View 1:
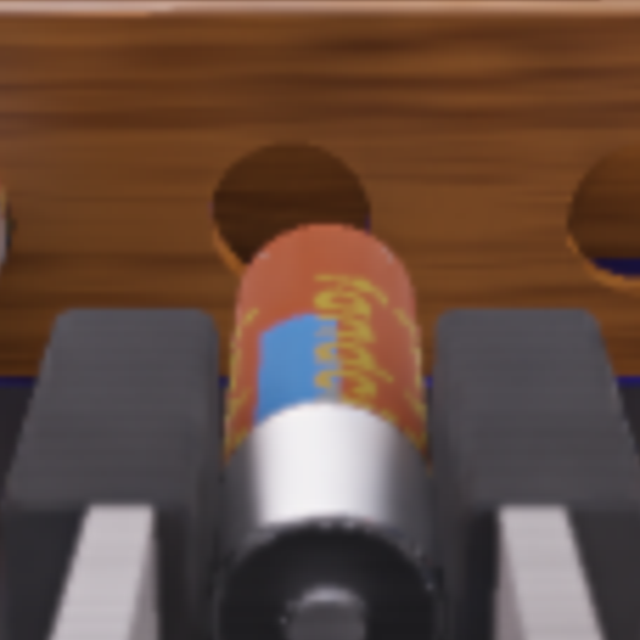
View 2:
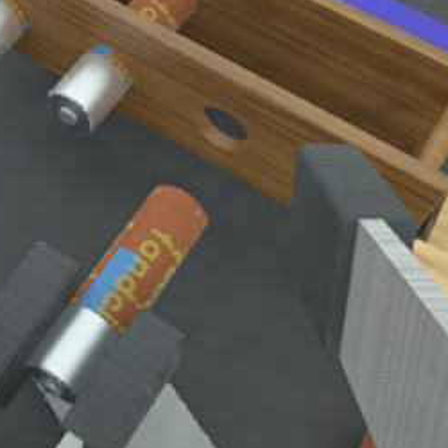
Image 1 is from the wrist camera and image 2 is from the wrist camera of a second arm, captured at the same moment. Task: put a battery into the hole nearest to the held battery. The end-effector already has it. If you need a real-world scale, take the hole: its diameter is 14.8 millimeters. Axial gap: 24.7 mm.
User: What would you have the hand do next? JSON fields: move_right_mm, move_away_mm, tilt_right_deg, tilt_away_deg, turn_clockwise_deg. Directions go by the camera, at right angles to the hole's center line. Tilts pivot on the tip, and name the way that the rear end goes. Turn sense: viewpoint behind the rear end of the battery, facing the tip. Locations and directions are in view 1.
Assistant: {"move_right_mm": -3.2, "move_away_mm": 1.5, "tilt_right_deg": 0, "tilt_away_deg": 0, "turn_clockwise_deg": 0}
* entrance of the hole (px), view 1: x=290, y=219
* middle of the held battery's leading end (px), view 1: x=326, y=306
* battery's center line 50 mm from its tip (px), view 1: x=326, y=621
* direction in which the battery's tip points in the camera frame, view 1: [0.00, -0.39, 0.92]
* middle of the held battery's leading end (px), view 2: x=181, y=206
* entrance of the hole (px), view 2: x=221, y=129
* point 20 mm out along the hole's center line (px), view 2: x=179, y=187
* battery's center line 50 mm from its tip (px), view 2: x=52, y=385
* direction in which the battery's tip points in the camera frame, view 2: [0.57, -0.69, 0.44]
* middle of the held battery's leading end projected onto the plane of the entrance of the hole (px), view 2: x=234, y=132
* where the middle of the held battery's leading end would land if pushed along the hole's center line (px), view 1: x=325, y=205
